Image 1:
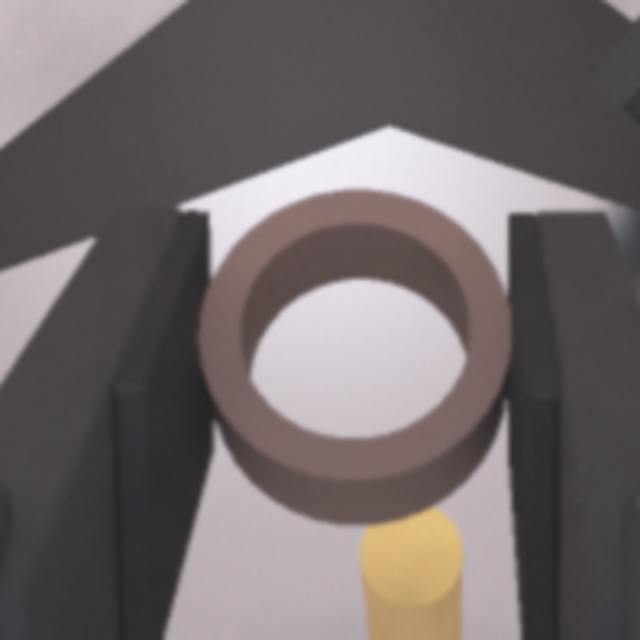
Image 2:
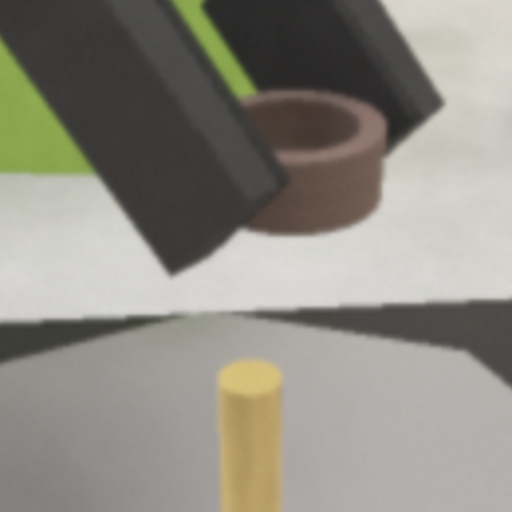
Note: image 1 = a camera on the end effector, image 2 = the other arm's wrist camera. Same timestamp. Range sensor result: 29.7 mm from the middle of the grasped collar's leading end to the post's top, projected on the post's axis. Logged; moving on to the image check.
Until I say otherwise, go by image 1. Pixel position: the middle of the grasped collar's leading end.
[359, 380]
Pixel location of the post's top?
[411, 553]
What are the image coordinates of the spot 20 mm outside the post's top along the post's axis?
[407, 475]
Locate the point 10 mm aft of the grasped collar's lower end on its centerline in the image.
[355, 328]
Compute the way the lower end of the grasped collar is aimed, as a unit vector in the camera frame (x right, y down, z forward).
[0.03, 0.63, 0.78]
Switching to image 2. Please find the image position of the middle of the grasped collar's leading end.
[291, 196]
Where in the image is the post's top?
[250, 377]
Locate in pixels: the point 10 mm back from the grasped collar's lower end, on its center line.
[292, 126]
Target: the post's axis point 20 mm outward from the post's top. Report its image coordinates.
[249, 259]
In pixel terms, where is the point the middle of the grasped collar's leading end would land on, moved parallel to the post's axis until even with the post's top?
[289, 377]
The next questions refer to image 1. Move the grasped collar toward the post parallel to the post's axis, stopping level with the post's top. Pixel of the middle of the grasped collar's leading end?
[371, 505]
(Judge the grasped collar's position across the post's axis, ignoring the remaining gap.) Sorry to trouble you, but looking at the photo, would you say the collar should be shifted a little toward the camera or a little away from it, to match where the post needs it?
toward
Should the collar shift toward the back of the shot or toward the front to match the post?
Toward the front
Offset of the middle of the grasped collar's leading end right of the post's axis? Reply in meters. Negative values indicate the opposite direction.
-0.0035
